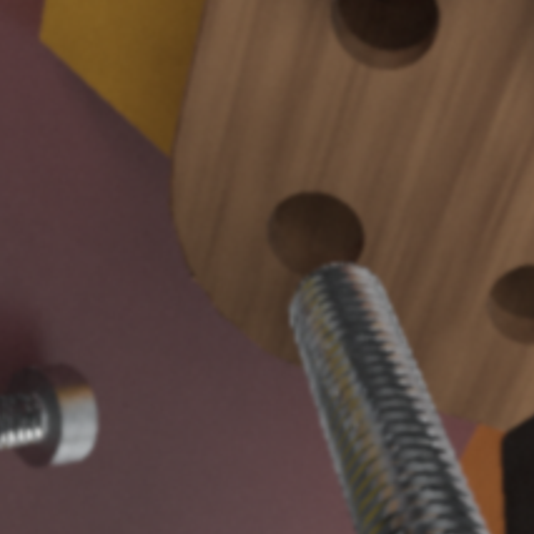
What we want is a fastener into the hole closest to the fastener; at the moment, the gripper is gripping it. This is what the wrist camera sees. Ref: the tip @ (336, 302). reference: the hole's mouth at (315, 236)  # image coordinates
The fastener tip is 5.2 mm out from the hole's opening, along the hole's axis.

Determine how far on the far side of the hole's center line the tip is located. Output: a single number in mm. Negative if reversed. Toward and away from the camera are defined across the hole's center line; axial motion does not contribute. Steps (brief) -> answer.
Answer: Tip at (336, 302), hole at (315, 236)
Gap along the axis ≈ 5.2 mm
Pushed straight in, it lands at (343, 270)
Its miss has a component of 26.9 px to the far side
Scale that way ≈ 10.3 px/mm
Offset = 26.9 / 10.3 = 2.6 mm
Answer: 2.6
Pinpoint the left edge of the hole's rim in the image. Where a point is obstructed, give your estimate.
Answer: (267, 223)
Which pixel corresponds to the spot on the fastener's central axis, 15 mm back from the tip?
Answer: (375, 409)
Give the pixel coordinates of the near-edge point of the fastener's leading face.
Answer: (345, 261)
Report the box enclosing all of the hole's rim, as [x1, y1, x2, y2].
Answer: [266, 191, 364, 278]
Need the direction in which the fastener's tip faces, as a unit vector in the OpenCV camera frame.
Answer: [-0.29, -0.55, 0.78]
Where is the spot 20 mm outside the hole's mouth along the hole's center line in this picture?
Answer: (278, 371)
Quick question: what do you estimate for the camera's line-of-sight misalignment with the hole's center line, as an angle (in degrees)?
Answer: 29
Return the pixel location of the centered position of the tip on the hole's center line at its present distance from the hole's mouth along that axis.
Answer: (307, 266)
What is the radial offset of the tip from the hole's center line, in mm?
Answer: 3.9
